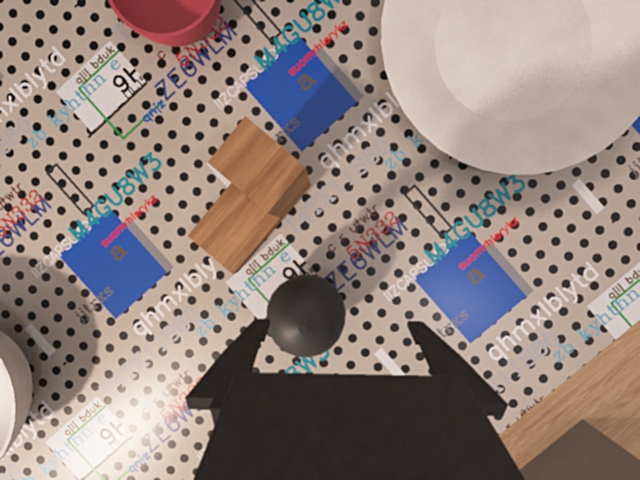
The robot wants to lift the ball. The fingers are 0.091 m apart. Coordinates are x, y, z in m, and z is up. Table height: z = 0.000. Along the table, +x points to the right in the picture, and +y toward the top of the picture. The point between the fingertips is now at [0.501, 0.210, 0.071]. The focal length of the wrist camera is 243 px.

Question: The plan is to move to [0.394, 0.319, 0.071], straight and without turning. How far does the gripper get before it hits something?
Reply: All the way
